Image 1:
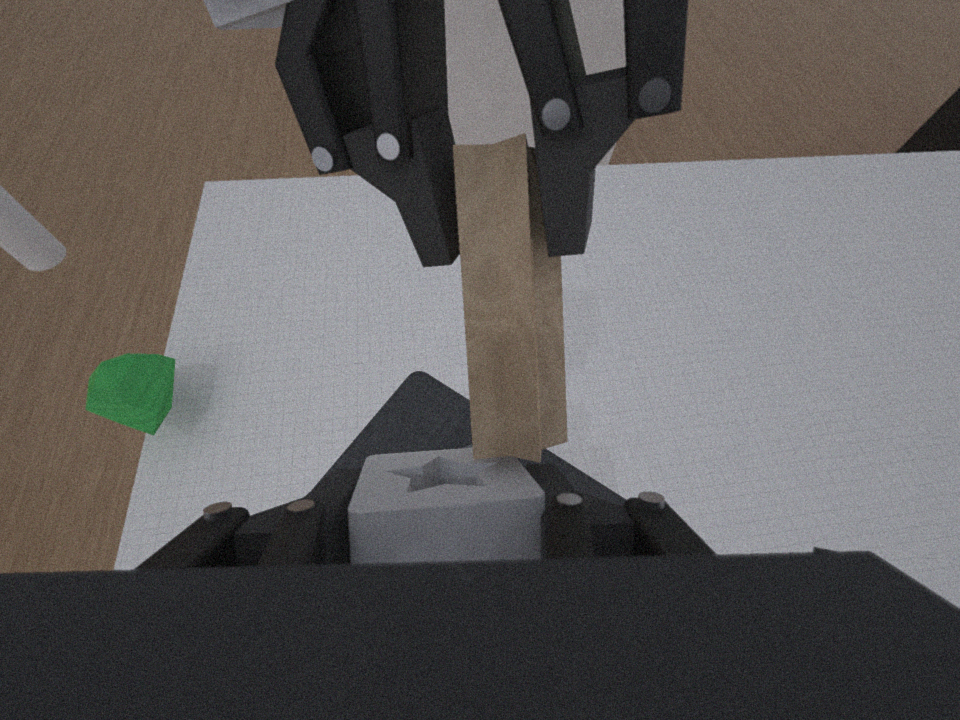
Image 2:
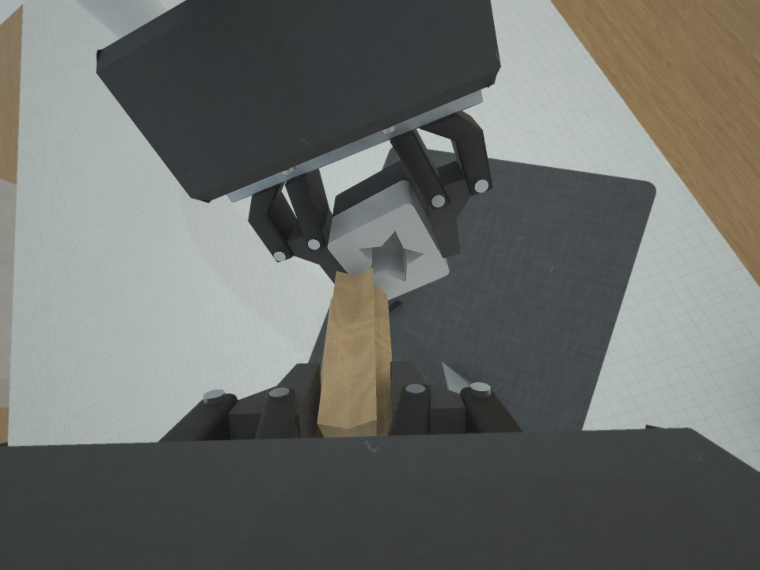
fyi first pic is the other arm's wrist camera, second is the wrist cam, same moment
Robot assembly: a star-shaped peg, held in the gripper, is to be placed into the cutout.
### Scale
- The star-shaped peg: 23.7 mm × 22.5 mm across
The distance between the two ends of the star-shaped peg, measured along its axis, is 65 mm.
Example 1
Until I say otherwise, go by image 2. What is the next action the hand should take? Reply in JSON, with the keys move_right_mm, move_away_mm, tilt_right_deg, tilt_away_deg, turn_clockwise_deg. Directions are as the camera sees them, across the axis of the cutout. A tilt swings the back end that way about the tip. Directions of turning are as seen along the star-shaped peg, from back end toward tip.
{"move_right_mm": 13.3, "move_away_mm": -12.1, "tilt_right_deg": 0, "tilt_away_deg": 4, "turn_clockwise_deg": -25}
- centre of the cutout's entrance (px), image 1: (443, 472)
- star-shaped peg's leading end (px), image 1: (515, 445)
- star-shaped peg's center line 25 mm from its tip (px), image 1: (509, 340)
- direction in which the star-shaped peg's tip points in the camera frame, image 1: [0.06, 0.99, 0.13]
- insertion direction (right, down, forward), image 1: [0.03, 1.00, 0.07]
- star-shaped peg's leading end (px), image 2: (357, 289)
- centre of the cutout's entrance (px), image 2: (390, 259)
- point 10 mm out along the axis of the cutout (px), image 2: (391, 276)
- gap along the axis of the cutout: 3.8 mm
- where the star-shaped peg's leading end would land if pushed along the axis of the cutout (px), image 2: (358, 283)
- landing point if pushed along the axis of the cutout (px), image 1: (515, 461)
